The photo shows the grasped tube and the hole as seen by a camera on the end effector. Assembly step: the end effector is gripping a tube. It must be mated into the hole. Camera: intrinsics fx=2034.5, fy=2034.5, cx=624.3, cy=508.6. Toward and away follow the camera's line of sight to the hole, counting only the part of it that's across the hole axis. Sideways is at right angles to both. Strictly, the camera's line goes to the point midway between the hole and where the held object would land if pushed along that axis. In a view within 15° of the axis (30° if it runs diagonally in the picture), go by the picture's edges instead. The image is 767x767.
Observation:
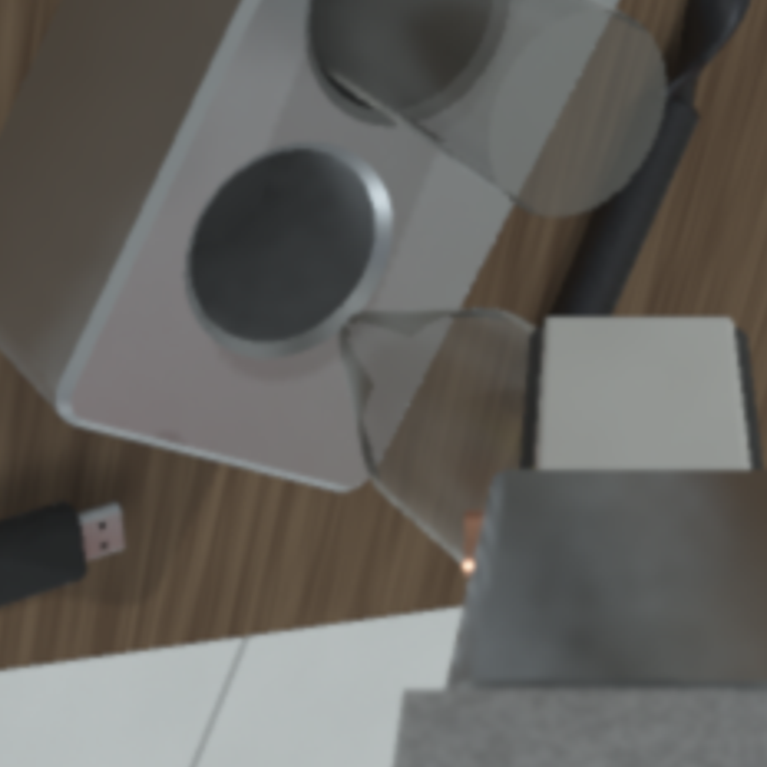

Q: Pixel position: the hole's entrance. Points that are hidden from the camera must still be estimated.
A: [291, 252]
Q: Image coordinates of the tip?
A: [361, 335]
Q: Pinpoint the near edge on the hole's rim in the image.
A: [224, 196]
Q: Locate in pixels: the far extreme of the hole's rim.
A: [353, 304]
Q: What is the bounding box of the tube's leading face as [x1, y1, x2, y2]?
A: [338, 311, 384, 359]
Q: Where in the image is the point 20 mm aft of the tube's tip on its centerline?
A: [451, 406]
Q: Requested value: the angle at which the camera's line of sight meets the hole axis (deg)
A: 38°
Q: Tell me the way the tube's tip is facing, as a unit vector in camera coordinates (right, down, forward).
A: [-0.58, -0.44, 0.69]
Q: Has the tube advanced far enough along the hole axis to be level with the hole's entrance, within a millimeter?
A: no
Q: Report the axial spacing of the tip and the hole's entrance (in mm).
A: 27 mm
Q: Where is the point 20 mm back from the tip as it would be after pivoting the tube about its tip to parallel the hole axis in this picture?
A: [455, 413]
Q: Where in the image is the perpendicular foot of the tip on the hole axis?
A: [405, 345]
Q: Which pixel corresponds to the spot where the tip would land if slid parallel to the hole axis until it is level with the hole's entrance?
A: [248, 241]
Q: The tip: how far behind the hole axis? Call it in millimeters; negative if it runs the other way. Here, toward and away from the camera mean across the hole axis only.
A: -6
